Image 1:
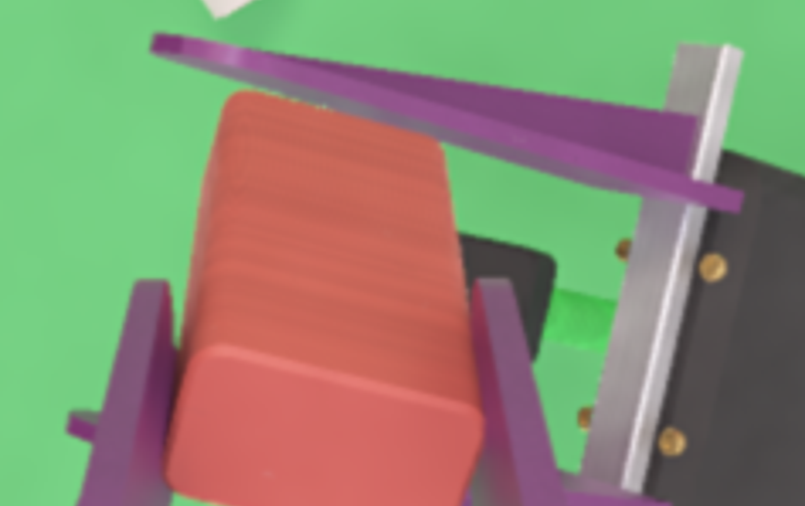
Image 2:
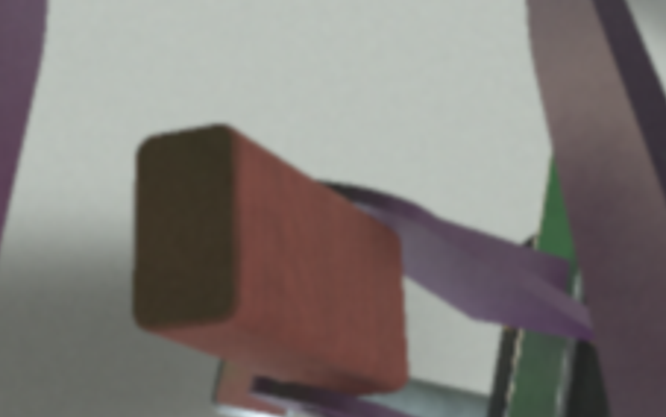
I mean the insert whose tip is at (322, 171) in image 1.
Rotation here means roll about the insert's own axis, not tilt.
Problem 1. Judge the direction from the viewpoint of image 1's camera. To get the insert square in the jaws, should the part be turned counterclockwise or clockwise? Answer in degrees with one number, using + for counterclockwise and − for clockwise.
+15.7
